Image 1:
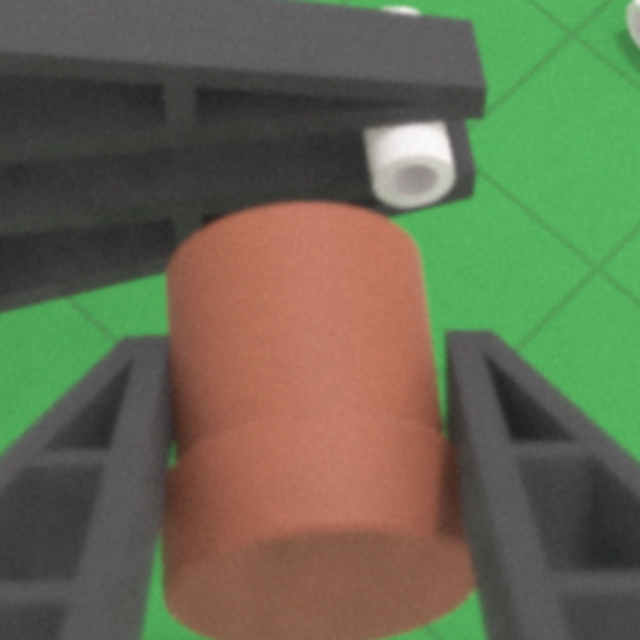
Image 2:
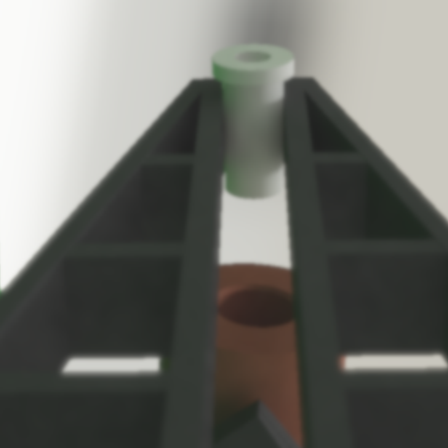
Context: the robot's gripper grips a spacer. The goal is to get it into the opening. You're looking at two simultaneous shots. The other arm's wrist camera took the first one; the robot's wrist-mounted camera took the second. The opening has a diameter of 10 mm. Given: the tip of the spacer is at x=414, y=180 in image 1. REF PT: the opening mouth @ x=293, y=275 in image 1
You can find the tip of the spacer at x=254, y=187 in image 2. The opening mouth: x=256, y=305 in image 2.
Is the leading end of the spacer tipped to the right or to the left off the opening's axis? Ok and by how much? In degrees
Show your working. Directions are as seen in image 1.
Leading end at x=414, y=180
10 mm back along its center line: x=399, y=102
If it were straight, that would be at x=402, y=96
The difference has a component of 3.8 px to the left
At about 10.36 px/mm, that's 3.8 / 10.36 = 0.4 mm
Its rear end leans asin(0.4 / 10) = 2° that way, so its leading end points to the right
Final answer: Right, 2°
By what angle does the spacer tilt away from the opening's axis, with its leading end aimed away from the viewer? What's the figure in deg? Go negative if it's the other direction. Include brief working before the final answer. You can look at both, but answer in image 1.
Leading end at x=414, y=180
10 mm back along its center line: x=399, y=102
If it were straight, that would be at x=402, y=96
The difference has a component of 5.3 px away from the viewer
At about 6.27 px/mm, that's 5.3 / 6.27 = 0.8 mm
Its rear end leans asin(0.8 / 10) = 5° that way, so its leading end points toward the viewer
Final answer: -5
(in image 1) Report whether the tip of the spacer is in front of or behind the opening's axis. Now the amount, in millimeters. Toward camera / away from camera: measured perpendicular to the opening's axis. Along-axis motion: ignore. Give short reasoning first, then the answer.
Image 1: leading end at x=414, y=180, opening at x=293, y=275
Image 2: leading end at x=254, y=187, opening at x=256, y=305
Let g be the gap along the axis, d the offset away from image 1's camera, and s the offset to the right in image 1
s ≈ 12.0 mm
In image 1 it looks 7.8 mm out along the axis: 0.85 g - 0.53 d + 0.02 s = 7.8
In image 2 it looks -1.7 mm across the axis (right is positive): -1.0 d + 0.06 s = -1.7
Solving: g = 10.4 mm, d = 2.4 mm
Final answer: Behind, 2.4 mm
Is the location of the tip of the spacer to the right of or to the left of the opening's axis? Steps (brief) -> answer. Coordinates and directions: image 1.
Leading end at x=414, y=180, opening at x=293, y=275
Gap along the axis ≈ 10.4 mm
Pushed straight in, it lands at x=426, y=273
Its miss has a component of 132.5 px to the right
Scale that way ≈ 11.08 px/mm
Offset = 132.5 / 11.08 = 12.0 mm
Final answer: Right
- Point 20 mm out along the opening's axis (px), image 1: x=277, y=98
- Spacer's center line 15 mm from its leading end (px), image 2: x=252, y=77
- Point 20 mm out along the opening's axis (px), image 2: x=270, y=152
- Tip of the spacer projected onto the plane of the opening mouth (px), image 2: x=247, y=260
